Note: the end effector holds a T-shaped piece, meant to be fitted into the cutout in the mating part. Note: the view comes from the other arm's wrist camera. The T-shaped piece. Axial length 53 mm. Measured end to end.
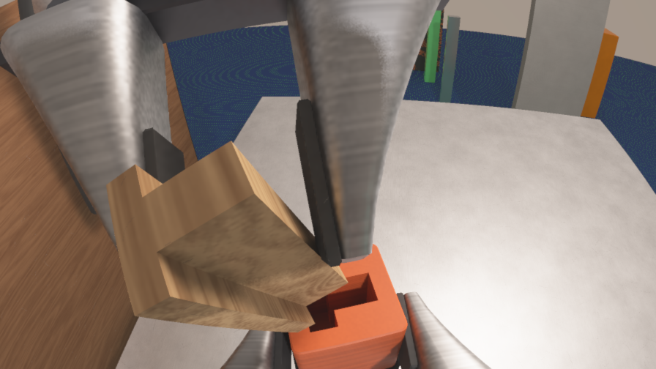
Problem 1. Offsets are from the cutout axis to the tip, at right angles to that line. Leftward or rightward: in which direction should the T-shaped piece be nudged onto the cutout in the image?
Rightward
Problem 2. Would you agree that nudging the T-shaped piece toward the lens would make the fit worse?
Yes
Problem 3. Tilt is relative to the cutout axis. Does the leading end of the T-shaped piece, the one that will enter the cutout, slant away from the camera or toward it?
away
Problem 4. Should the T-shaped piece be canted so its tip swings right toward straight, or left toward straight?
Left
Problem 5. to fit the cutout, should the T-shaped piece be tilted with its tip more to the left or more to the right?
left
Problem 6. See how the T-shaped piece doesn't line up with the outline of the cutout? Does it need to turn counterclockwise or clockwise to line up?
clockwise
